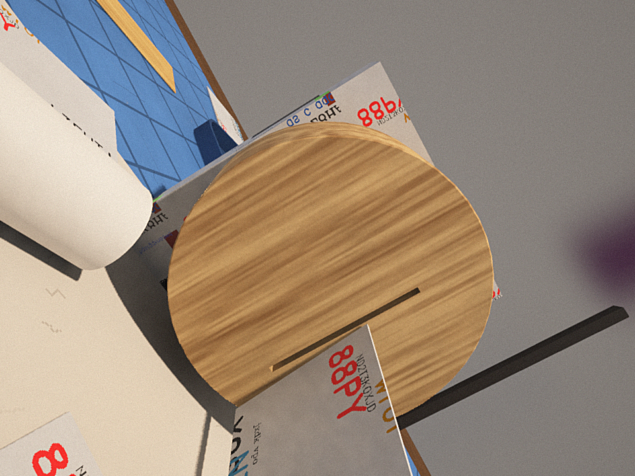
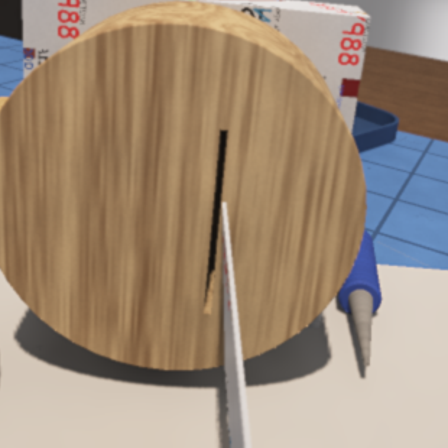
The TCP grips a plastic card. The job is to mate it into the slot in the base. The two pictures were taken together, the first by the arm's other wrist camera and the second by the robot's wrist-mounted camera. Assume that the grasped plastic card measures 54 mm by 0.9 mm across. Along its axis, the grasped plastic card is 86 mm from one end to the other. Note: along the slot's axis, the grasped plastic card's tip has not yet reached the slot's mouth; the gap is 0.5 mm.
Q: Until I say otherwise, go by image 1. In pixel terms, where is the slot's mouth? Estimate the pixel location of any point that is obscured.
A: (342,330)

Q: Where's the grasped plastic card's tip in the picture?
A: (300,368)

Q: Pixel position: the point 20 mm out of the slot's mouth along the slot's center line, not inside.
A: (348,367)

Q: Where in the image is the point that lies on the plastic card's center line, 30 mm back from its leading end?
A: (304,439)

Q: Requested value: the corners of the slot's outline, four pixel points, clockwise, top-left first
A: (269,367), (416,287), (419,292), (273,371)

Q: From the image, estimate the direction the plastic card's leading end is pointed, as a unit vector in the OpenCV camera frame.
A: [-0.07, -0.40, 0.91]

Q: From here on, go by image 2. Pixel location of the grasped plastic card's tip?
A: (225,289)

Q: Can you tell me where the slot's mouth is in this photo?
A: (215,226)

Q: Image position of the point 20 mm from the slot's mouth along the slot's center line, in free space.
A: (210,269)

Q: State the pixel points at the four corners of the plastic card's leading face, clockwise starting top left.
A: (222,206), (225,206), (227,364), (224,364)

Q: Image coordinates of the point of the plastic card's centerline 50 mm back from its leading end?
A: (237,445)

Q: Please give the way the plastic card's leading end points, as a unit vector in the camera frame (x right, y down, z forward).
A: [-0.08, -0.33, 0.94]

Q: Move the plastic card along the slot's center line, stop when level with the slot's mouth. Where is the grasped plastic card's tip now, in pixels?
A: (225,288)

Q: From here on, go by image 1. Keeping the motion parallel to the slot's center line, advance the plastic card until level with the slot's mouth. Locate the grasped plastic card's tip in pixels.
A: (300,367)

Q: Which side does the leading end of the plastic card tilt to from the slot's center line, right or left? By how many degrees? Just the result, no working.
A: Left, 2.0°

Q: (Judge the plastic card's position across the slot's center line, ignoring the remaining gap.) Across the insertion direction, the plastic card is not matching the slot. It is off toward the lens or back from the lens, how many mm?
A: Back from the lens, 13 mm.

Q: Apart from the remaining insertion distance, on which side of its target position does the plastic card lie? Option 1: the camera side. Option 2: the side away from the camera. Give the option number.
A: 2

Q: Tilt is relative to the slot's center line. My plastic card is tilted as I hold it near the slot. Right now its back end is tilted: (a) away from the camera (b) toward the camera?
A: a

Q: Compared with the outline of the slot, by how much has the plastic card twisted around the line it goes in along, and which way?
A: Anticlockwise, 5.7°.

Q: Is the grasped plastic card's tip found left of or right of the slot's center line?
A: Left

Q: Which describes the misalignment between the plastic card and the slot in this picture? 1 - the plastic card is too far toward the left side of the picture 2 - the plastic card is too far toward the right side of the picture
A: 1

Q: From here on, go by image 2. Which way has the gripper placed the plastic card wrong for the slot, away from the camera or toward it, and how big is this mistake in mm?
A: Away from the camera, 19 mm.
